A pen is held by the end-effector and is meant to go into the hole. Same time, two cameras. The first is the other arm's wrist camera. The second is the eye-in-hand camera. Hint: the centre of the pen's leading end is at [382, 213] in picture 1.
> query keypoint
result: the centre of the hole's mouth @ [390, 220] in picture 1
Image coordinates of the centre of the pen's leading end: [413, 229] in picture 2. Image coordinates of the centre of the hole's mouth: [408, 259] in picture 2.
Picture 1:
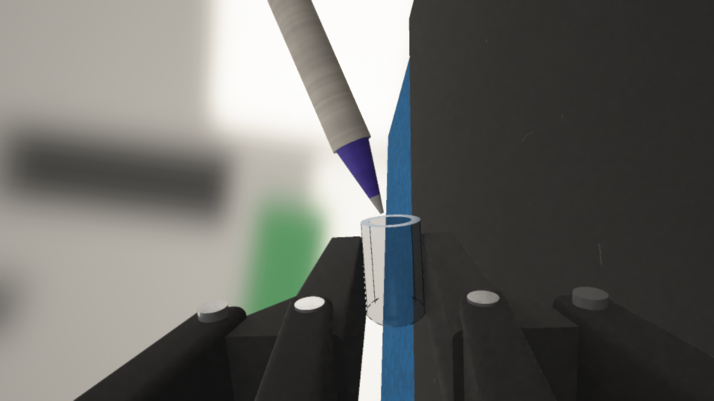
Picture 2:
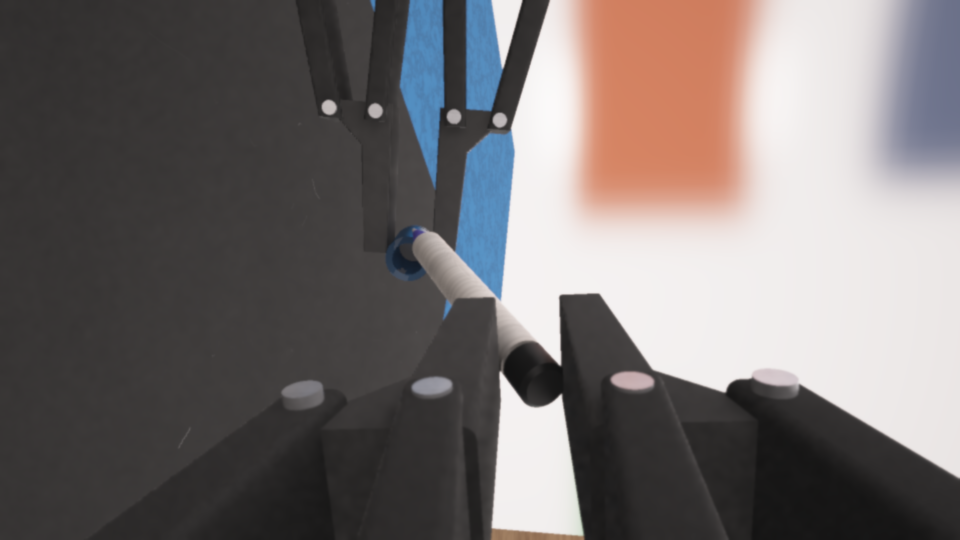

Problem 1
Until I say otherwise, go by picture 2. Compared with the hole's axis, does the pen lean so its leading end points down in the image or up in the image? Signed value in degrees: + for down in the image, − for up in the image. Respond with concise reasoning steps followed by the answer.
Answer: Leading end at [413, 229]
50 mm back along its center line: [463, 289]
If it were straight, that would be at [394, 262]
The difference has a component of 30.5 px down in the image
At about 3.91 px/mm, that's 30.5 / 3.91 = 7.8 mm
Its back end leans asin(7.8 / 50) = 9° that way, so its leading end points up in the image
So: -9
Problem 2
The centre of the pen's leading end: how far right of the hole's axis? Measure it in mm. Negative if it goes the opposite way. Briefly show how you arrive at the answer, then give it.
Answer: Leading end at [413, 229], hole at [408, 259]
Gap along the axis ≈ 4.0 mm
Pushed straight in, it lands at [414, 227]
Its miss has a component of 7.4 px right
Scale that way ≈ 2.96 px/mm
Offset = 7.4 / 2.96 = 2.5 mm
So: +2.5
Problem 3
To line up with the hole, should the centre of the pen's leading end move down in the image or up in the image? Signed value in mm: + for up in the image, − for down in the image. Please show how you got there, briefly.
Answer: Leading end at [413, 229], hole at [408, 259]
Gap along the axis ≈ 4.0 mm
Pushed straight in, it lands at [414, 227]
Its miss has a component of 31.2 px up in the image
Scale that way ≈ 2.91 px/mm
Offset = 31.2 / 2.91 = 10.7 mm
So: -10.7
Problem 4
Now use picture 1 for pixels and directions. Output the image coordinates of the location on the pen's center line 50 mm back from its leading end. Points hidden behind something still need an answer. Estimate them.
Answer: [296, 17]
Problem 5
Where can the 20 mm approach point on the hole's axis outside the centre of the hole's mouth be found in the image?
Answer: [385, 142]
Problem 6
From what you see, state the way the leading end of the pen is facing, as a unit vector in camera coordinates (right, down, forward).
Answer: [0.40, 0.92, -0.02]
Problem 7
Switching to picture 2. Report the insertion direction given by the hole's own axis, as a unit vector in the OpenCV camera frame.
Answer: [-0.02, -0.23, 0.97]
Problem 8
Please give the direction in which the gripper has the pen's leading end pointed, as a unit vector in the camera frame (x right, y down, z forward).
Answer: [-0.35, -0.36, 0.86]
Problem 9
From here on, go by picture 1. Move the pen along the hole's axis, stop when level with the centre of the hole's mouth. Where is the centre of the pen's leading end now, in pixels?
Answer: [383, 230]
